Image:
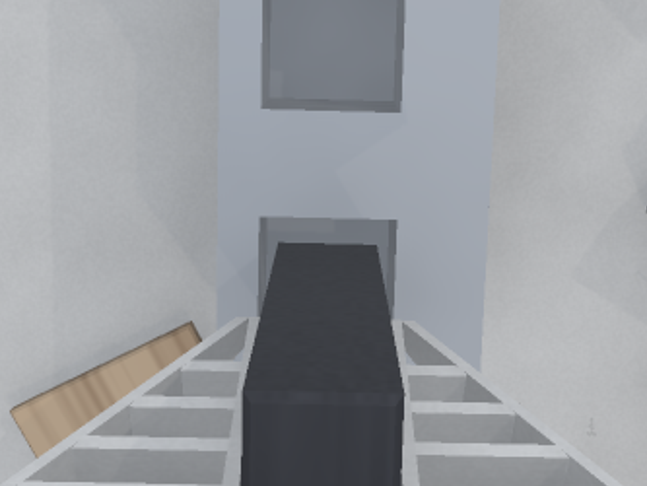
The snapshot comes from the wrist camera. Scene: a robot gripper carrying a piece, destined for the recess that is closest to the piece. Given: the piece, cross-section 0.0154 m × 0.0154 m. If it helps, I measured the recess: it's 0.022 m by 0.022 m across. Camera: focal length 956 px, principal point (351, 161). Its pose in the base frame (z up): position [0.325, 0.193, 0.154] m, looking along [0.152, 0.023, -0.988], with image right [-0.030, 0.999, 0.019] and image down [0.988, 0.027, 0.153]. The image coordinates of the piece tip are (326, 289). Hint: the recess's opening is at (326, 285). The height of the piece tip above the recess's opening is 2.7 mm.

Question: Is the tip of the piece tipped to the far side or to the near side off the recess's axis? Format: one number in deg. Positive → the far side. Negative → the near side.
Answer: 0

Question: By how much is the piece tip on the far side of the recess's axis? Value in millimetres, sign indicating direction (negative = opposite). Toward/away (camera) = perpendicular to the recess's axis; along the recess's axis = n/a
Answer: 0.0

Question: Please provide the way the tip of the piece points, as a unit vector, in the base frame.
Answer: [0.00, 0.00, -1.00]

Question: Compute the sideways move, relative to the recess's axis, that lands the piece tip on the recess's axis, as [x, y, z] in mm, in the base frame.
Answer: [0.0, 0.0, 0.0]

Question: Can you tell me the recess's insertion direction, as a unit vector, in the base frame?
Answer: [0.00, 0.00, -1.00]
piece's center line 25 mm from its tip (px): (324, 343)
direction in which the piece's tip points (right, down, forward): [-0.02, -0.15, 0.99]
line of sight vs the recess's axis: 16°
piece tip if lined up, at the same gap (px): (326, 289)
